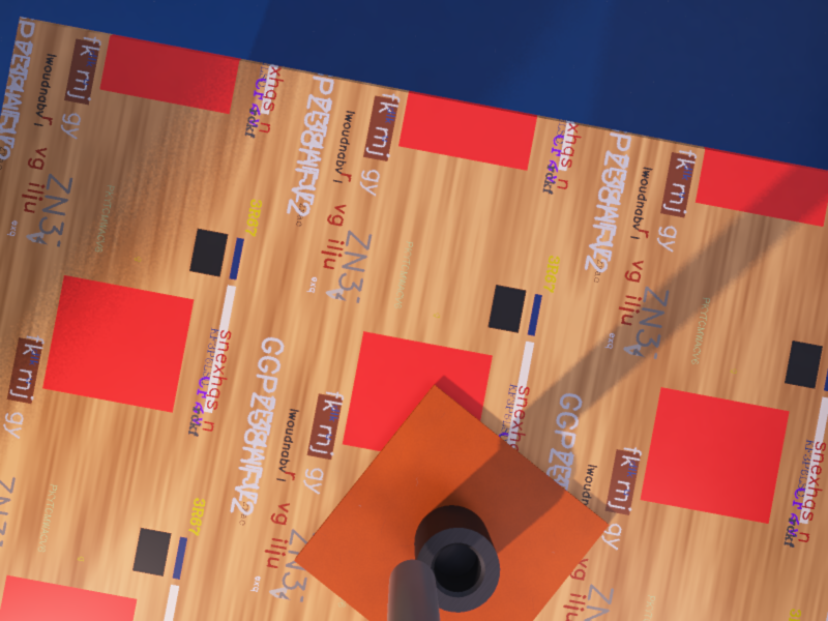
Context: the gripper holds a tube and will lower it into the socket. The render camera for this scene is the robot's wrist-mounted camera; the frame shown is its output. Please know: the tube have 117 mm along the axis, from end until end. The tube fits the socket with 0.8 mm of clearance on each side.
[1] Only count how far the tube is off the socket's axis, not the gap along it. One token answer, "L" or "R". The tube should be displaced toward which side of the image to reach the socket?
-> R
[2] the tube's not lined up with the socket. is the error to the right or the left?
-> to the left
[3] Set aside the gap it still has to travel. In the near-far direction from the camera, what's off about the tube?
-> It's too near the camera.
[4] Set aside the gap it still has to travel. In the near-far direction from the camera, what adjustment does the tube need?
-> Move it farther from the camera.
